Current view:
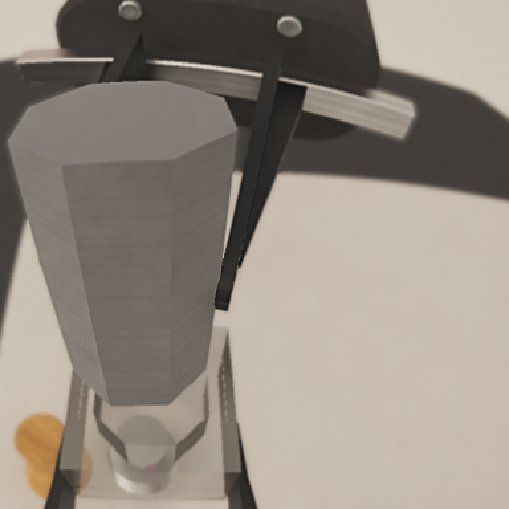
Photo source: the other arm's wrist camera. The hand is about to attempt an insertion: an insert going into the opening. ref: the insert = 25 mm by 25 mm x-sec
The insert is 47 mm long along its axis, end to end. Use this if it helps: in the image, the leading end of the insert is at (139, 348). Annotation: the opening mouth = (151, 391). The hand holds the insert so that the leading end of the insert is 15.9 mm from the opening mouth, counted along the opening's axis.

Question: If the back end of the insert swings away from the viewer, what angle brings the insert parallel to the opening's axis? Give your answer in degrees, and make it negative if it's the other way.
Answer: -1
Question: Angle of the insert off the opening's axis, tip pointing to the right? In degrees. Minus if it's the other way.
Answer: 0
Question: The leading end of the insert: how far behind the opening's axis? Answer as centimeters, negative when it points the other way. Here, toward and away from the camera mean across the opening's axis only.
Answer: 0.1
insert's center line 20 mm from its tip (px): (133, 273)
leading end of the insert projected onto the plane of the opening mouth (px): (142, 389)
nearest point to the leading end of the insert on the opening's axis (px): (150, 351)
